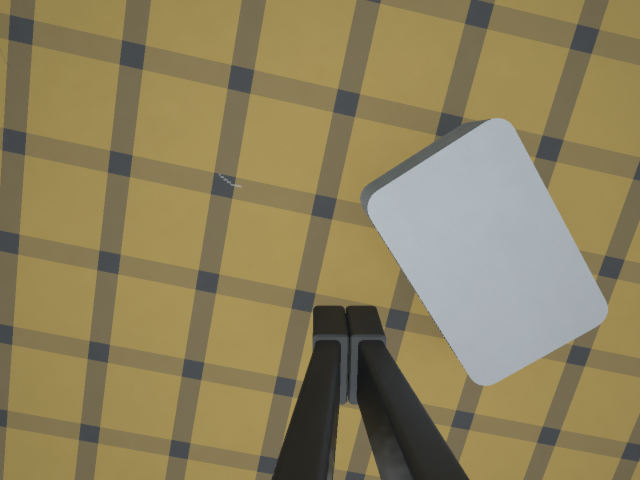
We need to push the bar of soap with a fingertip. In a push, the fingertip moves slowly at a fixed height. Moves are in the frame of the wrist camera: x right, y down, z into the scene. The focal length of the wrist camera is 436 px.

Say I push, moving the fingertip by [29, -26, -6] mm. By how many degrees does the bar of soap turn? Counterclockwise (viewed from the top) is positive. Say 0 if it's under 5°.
-21
